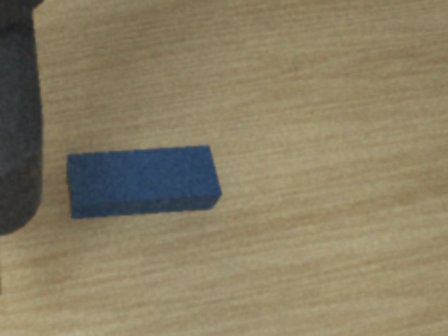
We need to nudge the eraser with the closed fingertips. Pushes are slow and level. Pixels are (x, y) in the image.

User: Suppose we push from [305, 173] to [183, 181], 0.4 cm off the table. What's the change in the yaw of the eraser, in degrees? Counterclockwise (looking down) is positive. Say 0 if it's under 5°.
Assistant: 0

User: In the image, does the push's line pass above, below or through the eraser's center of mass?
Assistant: Through it

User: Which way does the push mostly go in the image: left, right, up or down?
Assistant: left
